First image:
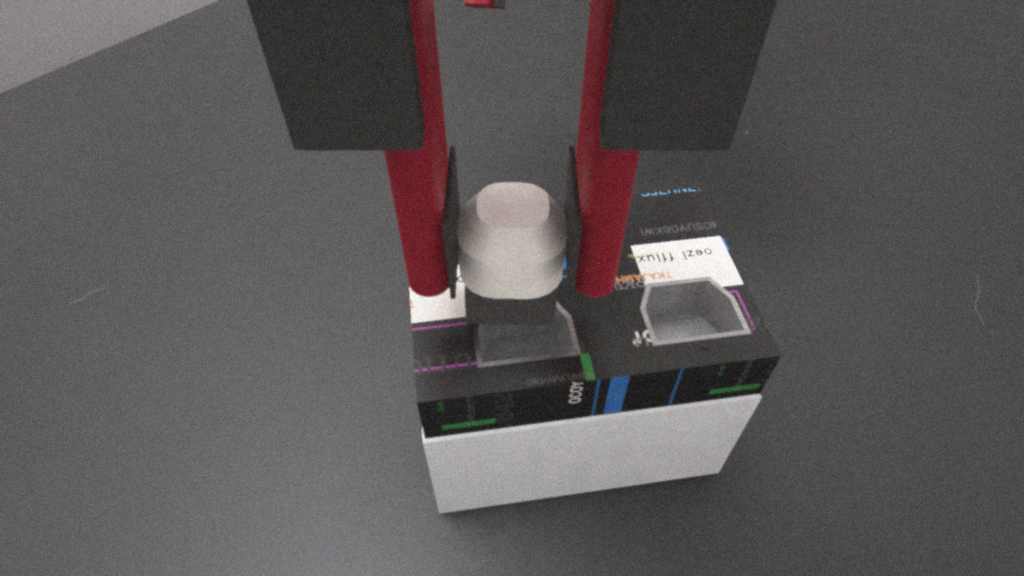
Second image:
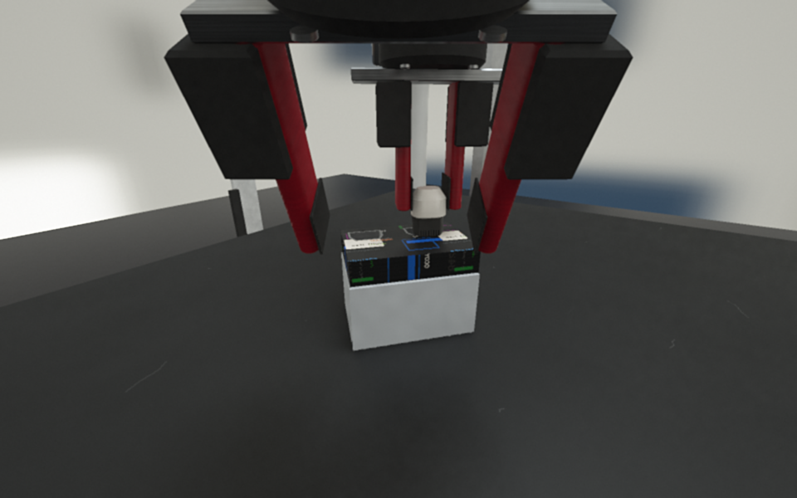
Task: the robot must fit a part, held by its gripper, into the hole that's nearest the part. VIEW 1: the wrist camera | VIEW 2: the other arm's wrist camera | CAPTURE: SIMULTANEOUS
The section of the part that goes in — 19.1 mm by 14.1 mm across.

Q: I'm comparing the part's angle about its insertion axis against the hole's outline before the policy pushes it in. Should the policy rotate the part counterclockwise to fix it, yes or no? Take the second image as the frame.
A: Yes.

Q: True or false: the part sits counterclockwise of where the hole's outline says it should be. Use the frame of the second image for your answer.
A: False.
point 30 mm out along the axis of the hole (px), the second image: [422, 186]

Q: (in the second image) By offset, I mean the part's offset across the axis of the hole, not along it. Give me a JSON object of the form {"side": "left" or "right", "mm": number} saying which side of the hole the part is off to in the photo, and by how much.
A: {"side": "right", "mm": 4.2}
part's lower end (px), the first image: [510, 299]
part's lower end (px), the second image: [427, 232]
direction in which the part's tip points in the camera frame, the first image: [-0.02, 0.62, 0.78]
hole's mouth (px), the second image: [421, 231]
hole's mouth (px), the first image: [523, 328]
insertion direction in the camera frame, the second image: [0.00, 0.93, 0.37]
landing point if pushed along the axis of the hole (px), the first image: [510, 302]

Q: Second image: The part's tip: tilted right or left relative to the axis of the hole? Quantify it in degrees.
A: right, 1°

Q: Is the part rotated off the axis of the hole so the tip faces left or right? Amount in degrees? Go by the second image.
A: right, 1°

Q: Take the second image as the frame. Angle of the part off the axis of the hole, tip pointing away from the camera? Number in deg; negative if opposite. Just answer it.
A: -1
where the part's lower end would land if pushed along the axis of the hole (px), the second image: [427, 234]
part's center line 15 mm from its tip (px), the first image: [511, 255]
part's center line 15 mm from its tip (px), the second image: [428, 210]

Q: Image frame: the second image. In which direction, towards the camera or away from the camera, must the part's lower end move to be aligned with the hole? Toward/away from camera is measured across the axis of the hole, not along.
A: away

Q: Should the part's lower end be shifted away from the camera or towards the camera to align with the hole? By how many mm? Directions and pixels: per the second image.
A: away, 6.6 mm
